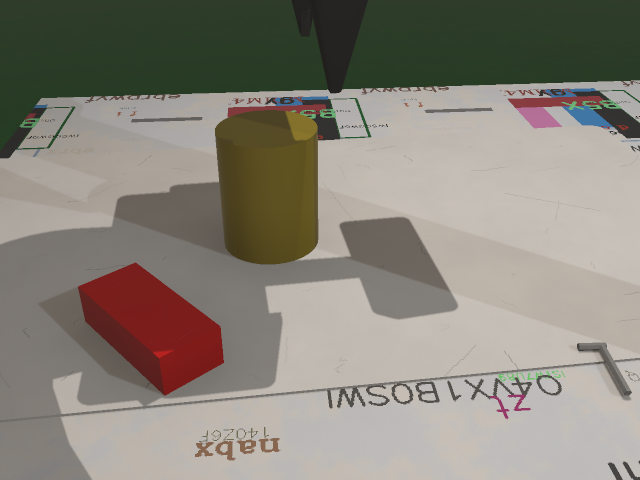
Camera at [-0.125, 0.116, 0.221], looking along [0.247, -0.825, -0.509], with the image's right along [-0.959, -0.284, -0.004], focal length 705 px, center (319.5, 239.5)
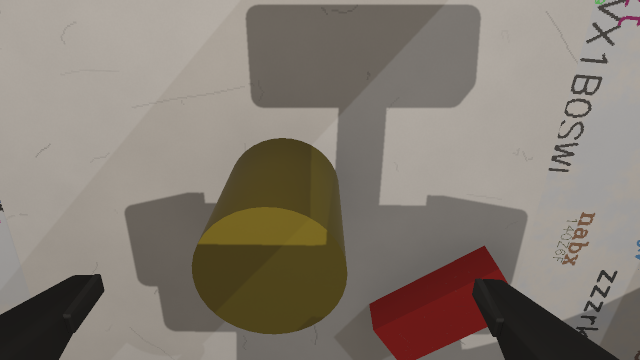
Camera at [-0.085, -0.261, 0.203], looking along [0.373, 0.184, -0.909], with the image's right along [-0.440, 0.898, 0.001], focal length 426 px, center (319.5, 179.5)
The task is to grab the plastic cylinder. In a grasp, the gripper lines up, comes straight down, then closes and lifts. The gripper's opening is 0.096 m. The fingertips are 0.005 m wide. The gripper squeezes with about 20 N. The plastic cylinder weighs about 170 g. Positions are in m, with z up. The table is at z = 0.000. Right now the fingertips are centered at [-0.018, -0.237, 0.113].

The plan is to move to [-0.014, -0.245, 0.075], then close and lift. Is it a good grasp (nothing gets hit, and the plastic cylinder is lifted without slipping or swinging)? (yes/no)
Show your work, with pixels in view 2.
Open fingertips: [129, 212] and [410, 216]
Their height above the table: 0.075 m
Way in: clear.
Between the pads: nothing. They close 0.002 m short of it.
Answer: no
